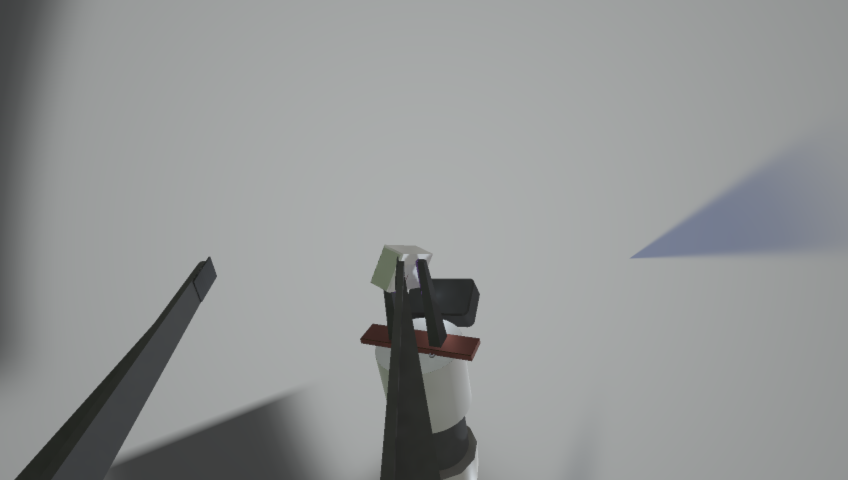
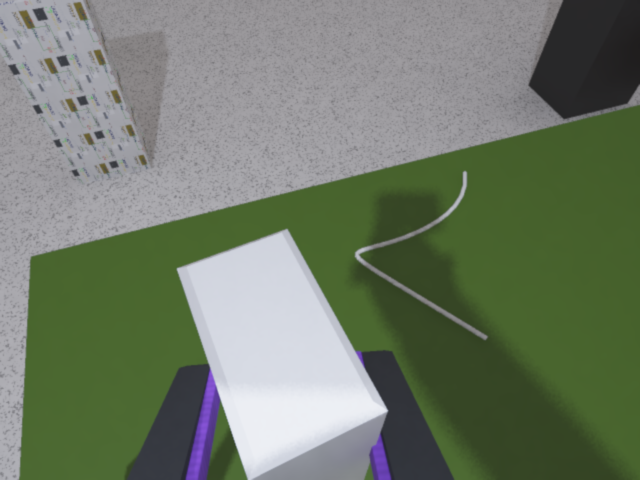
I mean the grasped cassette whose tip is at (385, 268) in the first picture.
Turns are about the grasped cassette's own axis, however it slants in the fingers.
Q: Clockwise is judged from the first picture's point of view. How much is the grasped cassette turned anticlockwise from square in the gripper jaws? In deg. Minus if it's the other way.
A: -21
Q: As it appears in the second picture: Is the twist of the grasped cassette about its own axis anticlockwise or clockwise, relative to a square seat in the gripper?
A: Anticlockwise
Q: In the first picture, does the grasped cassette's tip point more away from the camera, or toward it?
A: Toward
